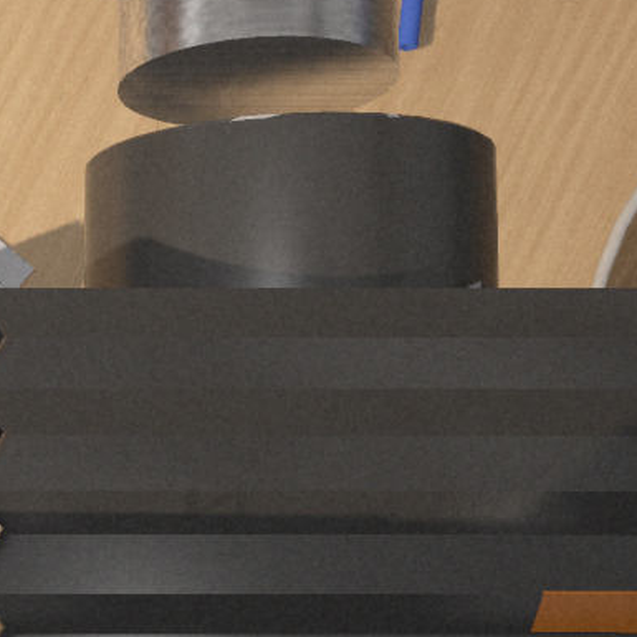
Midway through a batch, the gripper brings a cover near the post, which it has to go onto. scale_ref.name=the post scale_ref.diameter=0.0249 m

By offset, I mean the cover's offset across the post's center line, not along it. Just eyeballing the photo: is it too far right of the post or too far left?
It's too far right.

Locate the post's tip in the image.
(252, 91)

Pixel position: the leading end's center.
(276, 167)

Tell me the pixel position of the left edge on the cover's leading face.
(91, 176)

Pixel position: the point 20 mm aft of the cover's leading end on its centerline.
(278, 386)

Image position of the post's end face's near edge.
(249, 37)

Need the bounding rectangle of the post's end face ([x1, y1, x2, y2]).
[118, 36, 399, 128]

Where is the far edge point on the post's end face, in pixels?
(254, 127)

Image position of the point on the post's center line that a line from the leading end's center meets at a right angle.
(253, 167)

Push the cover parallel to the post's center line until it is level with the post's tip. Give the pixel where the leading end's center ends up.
(275, 92)
